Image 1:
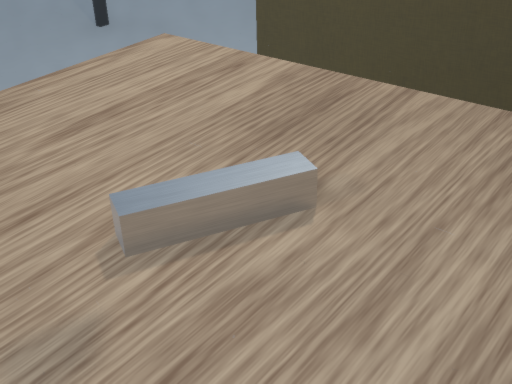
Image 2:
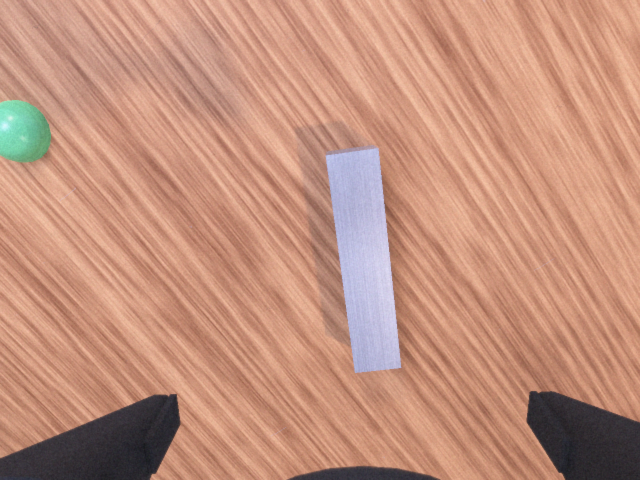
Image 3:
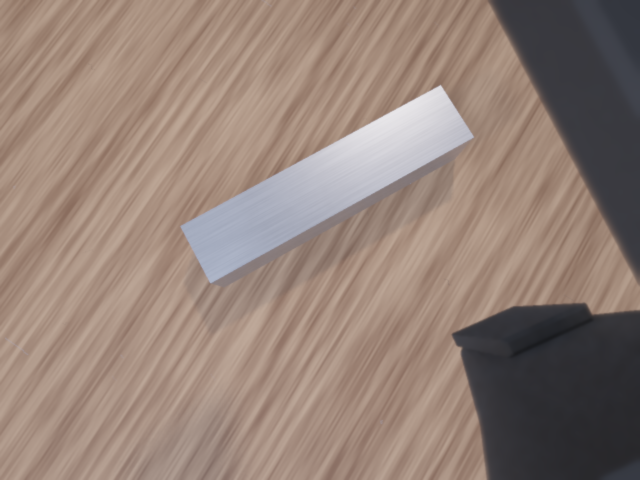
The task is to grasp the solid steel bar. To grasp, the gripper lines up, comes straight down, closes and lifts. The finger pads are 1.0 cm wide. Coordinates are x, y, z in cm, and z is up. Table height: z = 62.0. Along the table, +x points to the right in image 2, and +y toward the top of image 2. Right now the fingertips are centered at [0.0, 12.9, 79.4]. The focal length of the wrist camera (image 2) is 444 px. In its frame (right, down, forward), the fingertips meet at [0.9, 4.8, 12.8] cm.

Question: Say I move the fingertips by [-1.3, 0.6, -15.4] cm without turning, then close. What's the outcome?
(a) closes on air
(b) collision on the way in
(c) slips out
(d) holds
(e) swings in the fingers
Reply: e

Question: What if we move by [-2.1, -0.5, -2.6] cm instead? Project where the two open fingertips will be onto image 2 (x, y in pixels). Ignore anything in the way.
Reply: [147, 371] and [432, 369]

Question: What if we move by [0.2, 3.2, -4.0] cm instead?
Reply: [215, 261] and [497, 255]

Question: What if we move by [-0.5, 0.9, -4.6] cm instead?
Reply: [204, 313] and [466, 310]

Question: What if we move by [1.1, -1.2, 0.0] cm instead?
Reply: [218, 442] and [560, 441]

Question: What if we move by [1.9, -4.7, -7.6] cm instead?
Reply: [279, 393] and [488, 391]

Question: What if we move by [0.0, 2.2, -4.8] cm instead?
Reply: [216, 280] and [480, 276]
